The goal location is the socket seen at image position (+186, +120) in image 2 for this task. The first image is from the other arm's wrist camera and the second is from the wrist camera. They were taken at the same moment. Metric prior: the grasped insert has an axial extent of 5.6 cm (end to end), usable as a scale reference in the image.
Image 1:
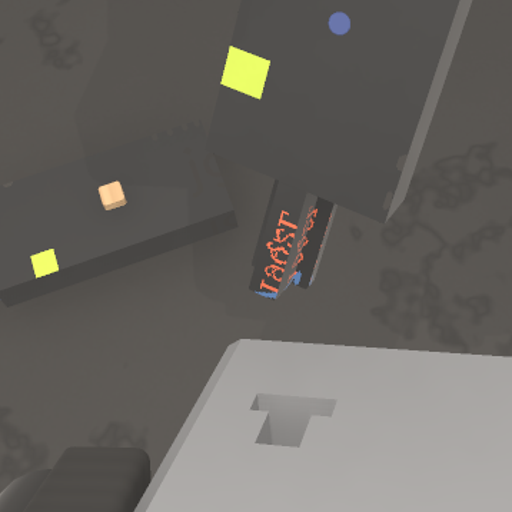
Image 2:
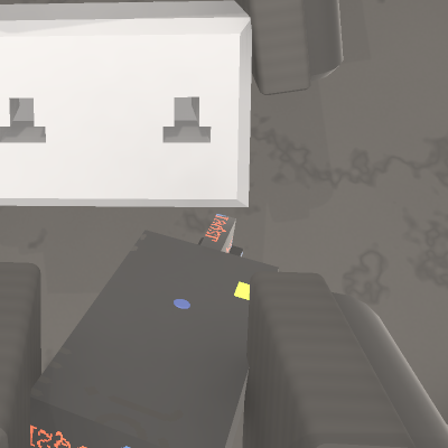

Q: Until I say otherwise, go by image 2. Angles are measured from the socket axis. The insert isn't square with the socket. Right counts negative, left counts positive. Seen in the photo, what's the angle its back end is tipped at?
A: 18°
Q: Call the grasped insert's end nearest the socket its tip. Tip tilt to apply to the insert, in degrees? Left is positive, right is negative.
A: +18°
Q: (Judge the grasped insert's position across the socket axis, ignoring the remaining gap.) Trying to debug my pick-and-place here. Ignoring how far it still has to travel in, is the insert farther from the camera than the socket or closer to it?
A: Farther
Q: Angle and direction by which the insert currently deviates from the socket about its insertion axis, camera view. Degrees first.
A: 8° clockwise
